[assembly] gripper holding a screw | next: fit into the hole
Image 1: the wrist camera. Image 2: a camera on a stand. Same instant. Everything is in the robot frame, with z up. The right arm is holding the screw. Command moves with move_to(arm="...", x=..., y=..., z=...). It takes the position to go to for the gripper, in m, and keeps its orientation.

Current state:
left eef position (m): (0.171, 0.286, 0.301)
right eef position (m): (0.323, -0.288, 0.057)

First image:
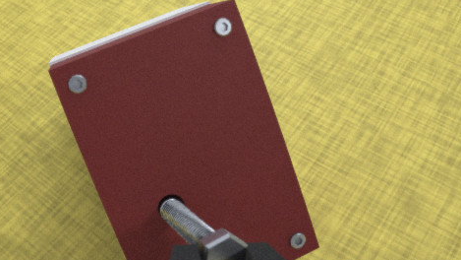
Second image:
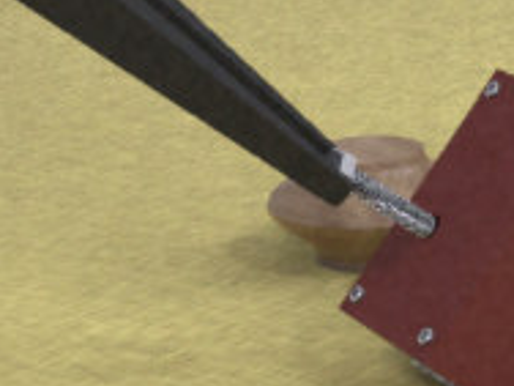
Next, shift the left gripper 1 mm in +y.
move_to(arm="left", x=0.171, y=0.287, z=0.301)
